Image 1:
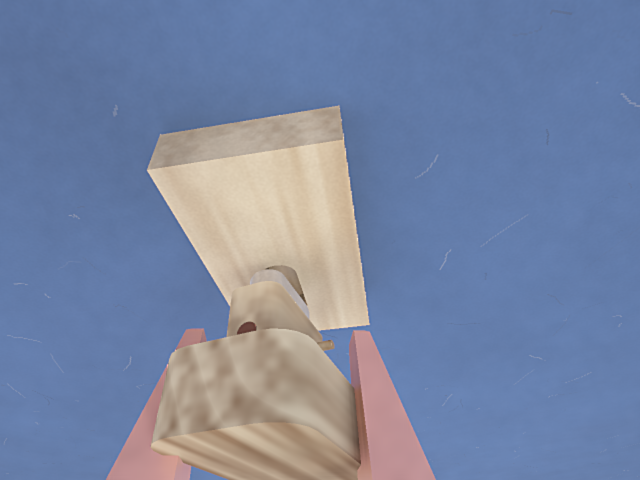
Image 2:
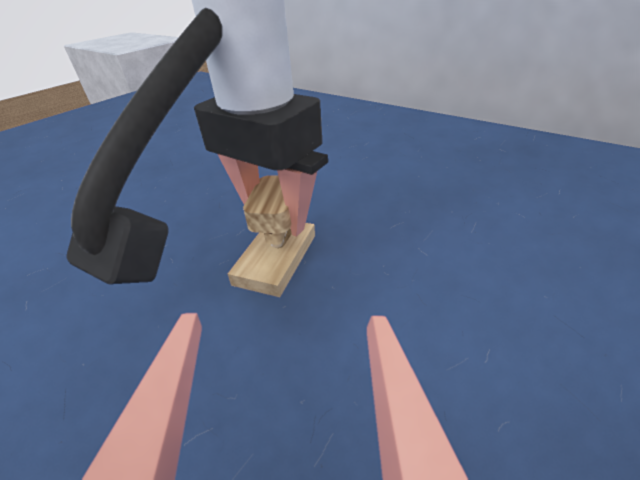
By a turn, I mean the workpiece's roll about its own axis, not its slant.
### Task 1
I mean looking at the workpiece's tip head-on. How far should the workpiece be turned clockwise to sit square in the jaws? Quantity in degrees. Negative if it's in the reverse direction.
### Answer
-25

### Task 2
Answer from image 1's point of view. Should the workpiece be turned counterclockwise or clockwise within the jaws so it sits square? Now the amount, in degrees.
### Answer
Clockwise, 25 degrees
